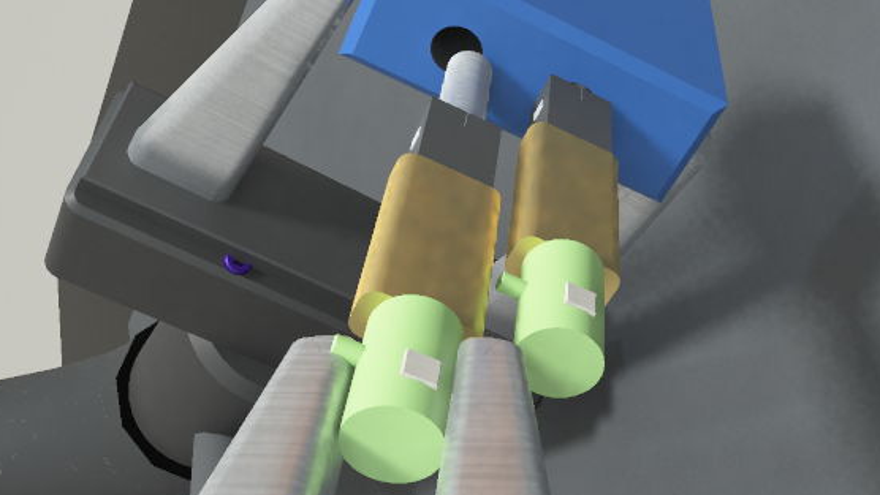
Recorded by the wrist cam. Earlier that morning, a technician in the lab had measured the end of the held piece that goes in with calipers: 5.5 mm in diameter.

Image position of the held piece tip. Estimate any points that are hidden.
(470, 68)
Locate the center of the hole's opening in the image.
(456, 50)
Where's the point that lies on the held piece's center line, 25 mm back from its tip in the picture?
(448, 176)
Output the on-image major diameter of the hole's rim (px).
53 px
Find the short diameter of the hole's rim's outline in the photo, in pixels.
47 px
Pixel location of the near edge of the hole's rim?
(461, 26)
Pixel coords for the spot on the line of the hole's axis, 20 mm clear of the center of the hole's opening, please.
(437, 132)
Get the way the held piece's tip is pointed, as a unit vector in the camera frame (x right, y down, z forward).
[0.03, -0.62, 0.78]
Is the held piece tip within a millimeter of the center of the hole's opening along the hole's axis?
Yes
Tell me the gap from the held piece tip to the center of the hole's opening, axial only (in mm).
0.1 mm
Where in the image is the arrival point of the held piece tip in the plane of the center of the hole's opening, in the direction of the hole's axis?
(470, 67)
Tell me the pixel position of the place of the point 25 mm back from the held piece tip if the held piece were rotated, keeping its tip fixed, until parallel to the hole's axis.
(448, 176)
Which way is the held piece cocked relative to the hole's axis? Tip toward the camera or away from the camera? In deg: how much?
0 degrees
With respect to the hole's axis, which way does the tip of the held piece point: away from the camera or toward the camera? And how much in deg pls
0 degrees
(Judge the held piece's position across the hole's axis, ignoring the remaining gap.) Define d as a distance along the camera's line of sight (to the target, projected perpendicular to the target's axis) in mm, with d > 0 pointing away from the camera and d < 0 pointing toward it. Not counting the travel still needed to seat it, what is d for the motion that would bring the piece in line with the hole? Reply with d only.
-1.7
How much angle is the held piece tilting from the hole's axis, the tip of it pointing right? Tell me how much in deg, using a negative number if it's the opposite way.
0
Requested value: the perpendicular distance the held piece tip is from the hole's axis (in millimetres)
2.7 mm
